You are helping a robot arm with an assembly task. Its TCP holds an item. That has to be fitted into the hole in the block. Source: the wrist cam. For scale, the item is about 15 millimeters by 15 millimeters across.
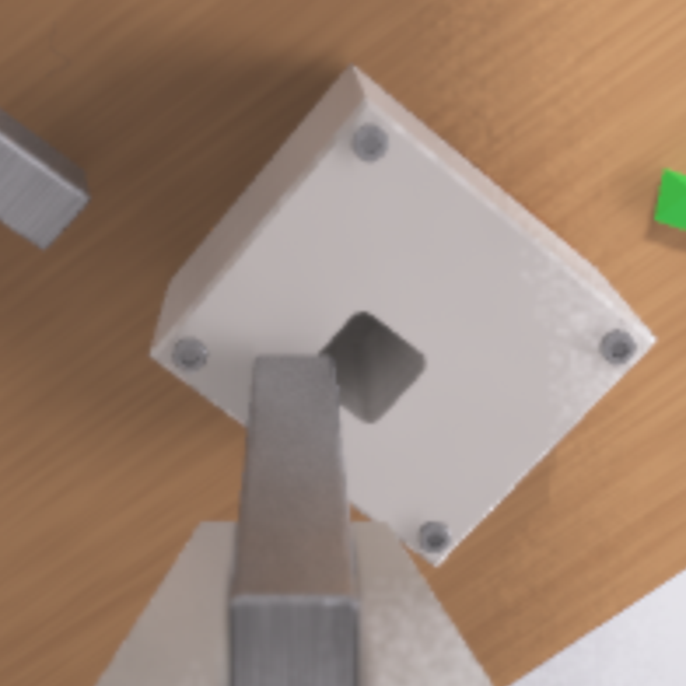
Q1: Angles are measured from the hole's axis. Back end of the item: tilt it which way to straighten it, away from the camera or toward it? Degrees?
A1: Away from the camera, 3°
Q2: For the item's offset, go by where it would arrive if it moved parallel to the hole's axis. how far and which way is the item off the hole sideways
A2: 14 mm left
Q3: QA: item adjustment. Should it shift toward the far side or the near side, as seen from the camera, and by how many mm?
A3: Near side, 3 mm
